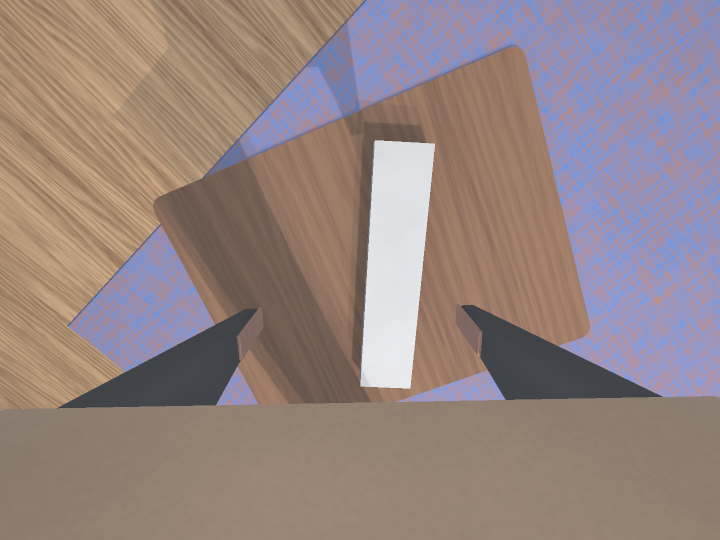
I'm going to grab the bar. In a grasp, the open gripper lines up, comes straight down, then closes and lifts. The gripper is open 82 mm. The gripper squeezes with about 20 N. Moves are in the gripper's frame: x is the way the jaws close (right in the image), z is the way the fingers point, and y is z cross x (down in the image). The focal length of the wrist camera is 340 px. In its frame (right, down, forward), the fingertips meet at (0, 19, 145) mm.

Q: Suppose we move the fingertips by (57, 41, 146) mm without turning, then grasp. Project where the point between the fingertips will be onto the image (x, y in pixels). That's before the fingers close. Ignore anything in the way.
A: (424, 294)

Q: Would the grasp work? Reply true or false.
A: false

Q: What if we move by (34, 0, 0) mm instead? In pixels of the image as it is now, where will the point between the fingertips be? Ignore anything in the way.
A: (439, 314)

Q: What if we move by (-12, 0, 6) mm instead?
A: (332, 311)

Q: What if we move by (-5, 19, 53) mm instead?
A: (350, 311)

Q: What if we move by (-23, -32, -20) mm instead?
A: (291, 251)

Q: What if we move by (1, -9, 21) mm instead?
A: (361, 281)

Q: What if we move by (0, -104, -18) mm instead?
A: (354, 13)

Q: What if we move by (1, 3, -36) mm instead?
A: (363, 367)

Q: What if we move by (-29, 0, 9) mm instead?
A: (295, 308)
